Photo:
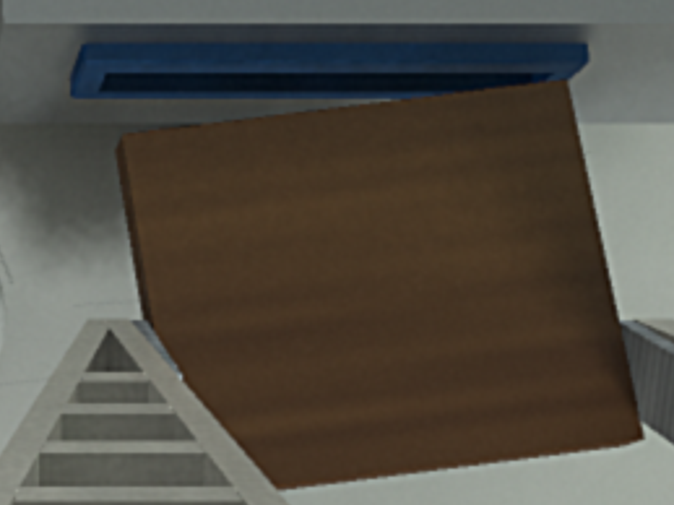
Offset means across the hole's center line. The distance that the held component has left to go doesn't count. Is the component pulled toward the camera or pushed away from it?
pulled

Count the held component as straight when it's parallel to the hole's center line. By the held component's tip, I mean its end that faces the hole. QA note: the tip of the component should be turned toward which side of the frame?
Right

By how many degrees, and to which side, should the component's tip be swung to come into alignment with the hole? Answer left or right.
7 degrees, right

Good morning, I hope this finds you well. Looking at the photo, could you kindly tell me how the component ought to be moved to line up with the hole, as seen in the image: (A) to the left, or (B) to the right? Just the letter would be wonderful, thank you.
A

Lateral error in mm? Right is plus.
2 mm

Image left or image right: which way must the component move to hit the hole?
Image left
